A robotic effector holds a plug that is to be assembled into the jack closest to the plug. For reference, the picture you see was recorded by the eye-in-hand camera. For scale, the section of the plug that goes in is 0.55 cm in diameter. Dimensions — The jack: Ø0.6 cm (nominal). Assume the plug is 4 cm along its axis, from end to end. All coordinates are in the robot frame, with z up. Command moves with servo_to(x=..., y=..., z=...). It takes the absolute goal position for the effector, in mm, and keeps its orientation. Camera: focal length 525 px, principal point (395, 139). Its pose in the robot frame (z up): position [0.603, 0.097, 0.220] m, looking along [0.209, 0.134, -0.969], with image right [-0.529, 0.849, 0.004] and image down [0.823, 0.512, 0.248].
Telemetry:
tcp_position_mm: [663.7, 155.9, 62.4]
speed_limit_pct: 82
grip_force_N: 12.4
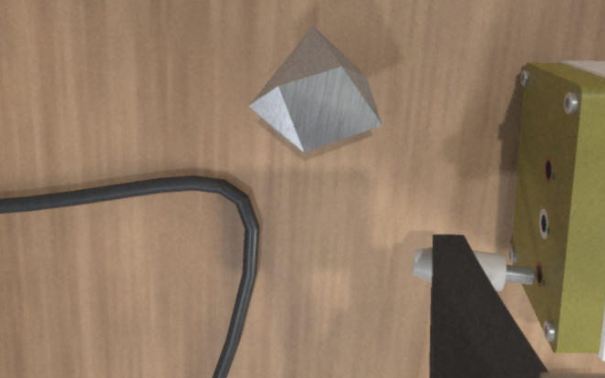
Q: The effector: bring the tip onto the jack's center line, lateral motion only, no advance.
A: servo_to(x=664.1, y=156.1, z=60.2)
